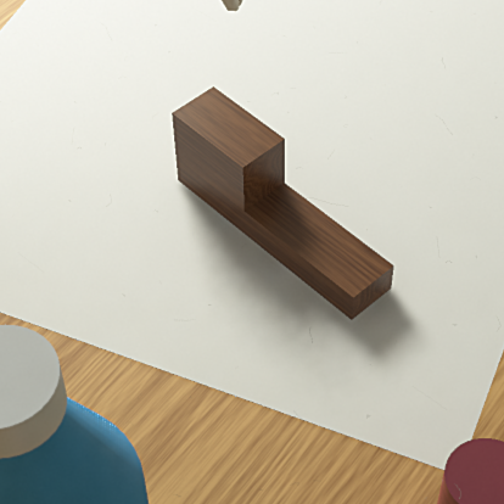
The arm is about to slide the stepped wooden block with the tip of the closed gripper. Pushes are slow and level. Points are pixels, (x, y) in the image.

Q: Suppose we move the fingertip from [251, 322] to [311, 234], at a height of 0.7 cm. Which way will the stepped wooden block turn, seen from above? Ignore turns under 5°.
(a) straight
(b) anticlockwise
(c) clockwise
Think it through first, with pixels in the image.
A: In the image, it goes mostly up.
The center of mass is at [258, 190]. Projected to the push's height, it's at [258, 205].
The push's line passes right of the center of mass.
Pushing up, right of the center of mass, turns it counterclockwise.
Answer: b
